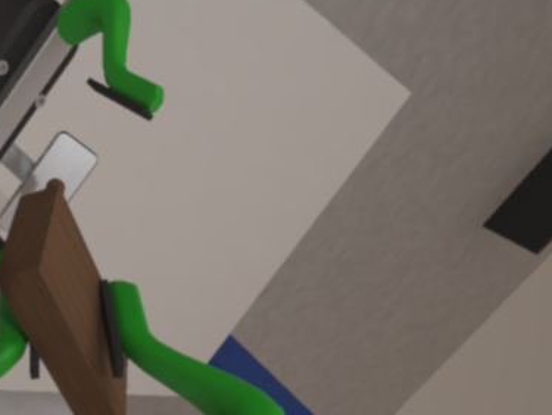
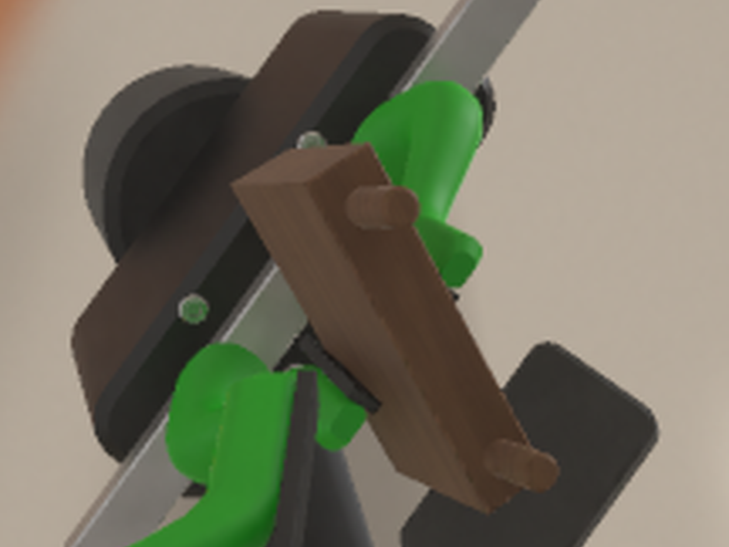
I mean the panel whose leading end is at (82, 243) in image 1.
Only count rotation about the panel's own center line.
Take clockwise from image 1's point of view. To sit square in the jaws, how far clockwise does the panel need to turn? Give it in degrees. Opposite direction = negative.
25

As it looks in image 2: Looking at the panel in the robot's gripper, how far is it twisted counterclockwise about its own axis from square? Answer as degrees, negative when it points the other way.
-25

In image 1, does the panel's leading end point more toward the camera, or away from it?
away

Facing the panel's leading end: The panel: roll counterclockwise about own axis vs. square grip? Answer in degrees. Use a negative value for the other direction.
-25
